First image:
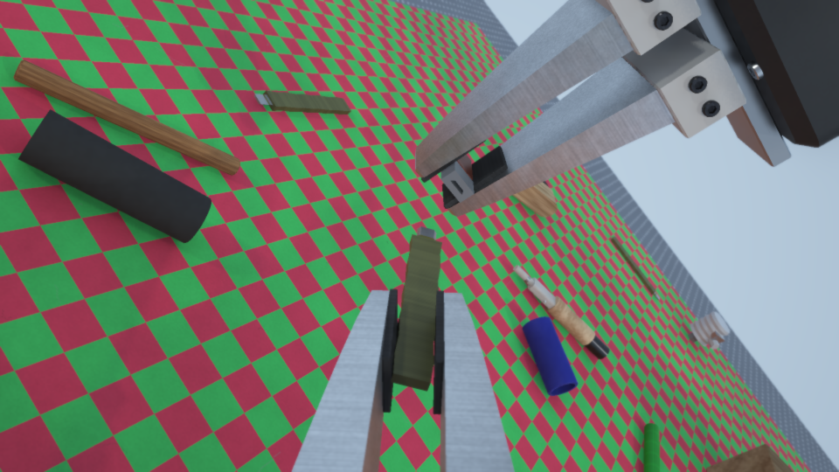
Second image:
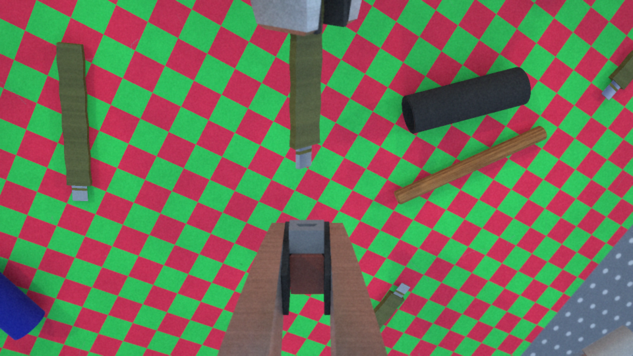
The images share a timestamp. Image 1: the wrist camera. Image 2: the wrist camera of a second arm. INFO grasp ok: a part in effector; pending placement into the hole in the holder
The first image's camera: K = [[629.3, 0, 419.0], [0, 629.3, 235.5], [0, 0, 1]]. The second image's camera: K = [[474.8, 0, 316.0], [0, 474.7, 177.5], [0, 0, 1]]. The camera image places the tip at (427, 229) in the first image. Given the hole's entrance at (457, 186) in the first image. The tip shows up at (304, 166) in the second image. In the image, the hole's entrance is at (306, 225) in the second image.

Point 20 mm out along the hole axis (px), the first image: (459, 221)
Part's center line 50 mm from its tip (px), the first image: (413, 350)
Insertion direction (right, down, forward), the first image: [0.03, -0.53, 0.85]
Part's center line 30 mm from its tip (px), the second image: (306, 60)
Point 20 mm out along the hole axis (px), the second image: (305, 160)
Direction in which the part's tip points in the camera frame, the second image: [-0.02, 0.89, 0.46]
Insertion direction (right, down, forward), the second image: [0.00, 0.87, 0.49]
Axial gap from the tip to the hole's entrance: 12 mm
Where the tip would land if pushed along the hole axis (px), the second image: (305, 203)
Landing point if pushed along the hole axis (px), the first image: (428, 208)
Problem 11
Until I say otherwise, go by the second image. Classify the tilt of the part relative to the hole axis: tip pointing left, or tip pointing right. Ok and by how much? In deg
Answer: Left, 1°
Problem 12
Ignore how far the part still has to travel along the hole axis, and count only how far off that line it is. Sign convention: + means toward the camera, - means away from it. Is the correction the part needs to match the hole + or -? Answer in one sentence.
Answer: The correction is +.
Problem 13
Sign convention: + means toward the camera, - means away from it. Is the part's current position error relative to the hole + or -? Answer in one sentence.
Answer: The error is -.
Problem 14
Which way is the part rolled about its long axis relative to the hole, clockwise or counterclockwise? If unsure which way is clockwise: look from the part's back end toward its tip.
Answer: Counterclockwise
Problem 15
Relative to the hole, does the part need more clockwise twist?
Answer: Yes.
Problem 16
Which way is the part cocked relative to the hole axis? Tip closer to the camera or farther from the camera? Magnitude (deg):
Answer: Closer, 1°
